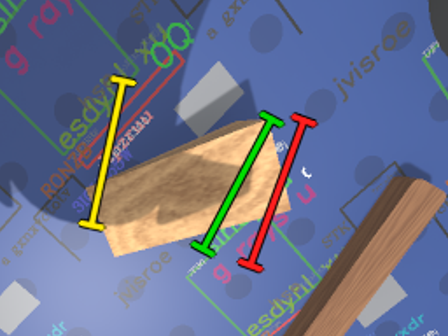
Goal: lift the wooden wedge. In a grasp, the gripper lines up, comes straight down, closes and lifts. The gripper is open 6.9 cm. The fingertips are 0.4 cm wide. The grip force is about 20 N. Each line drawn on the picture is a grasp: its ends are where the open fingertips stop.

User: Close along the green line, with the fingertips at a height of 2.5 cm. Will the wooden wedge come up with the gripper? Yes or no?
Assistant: No
